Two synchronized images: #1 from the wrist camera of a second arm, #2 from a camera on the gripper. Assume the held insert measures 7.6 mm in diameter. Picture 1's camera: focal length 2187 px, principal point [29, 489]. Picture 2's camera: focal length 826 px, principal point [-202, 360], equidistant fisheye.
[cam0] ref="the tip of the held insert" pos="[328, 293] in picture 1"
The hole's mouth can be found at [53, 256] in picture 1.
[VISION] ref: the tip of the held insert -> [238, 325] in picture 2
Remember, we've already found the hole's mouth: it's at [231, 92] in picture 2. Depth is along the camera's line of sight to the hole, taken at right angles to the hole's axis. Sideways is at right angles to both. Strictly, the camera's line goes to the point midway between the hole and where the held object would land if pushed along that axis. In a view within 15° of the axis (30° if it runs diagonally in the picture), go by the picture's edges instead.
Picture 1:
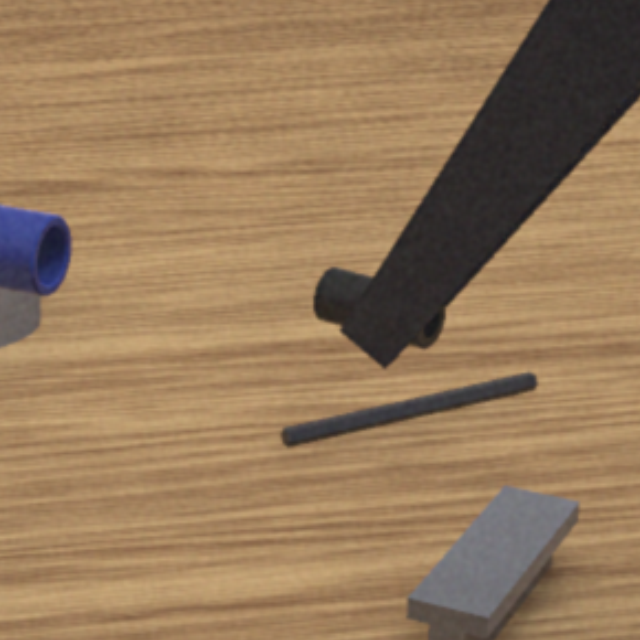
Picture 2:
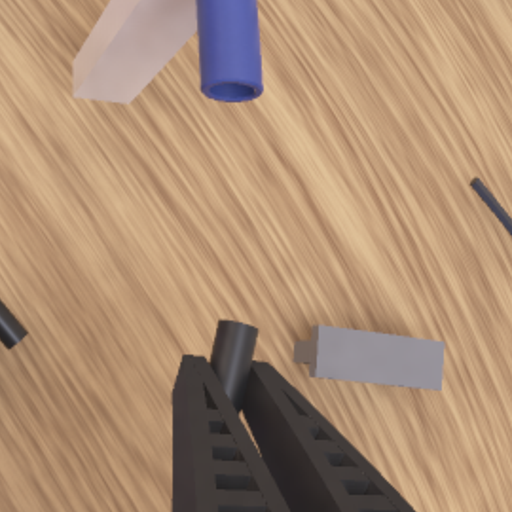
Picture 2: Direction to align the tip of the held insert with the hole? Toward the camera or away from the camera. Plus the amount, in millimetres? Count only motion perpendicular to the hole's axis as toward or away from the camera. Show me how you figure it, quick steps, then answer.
Picture 2: tip at [238, 325], hole at [231, 92]
Picture 1: tip at [328, 293], hole at [53, 256]
Let g be the gap along the axis, d the offset away from picture 2's camera, and s the offset to the right in picture 2
s ≈ 1.4 mm
In picture 2 it looks 39.8 mm out along the axis: 0.94 g + 0.34 d = 39.8
In picture 1 it looks -1.6 mm across the axis (down is positive): 0.67 d - 0.75 s = -1.6
Solving: g = 42.6 mm, d = -0.8 mm
Answer: 0.8 mm away
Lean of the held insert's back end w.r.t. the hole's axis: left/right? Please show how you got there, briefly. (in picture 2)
Tip at [238, 325]
10 mm back along its center line: [226, 381]
If it were straight, that would be at [235, 382]
The difference has a component of 9.1 px left
At about 5.53 px/mm, that's 9.1 / 5.53 = 1.6 mm
Its back end leans asin(1.6 / 10) = 9° that way, so its tip points right
Answer: Left
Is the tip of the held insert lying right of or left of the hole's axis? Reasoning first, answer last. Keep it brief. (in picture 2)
Tip at [238, 325], hole at [231, 92]
Gap along the axis ≈ 42.7 mm
Pushed straight in, it lands at [239, 90]
Its miss has a component of 7.2 px right
Scale that way ≈ 5.27 px/mm
Offset = 7.2 / 5.27 = 1.4 mm
Answer: Right
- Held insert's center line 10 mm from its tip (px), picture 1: [391, 311]
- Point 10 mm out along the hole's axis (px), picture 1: [113, 267]
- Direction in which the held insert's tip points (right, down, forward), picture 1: [-0.76, -0.28, 0.58]
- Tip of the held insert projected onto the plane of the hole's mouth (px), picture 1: [55, 245]
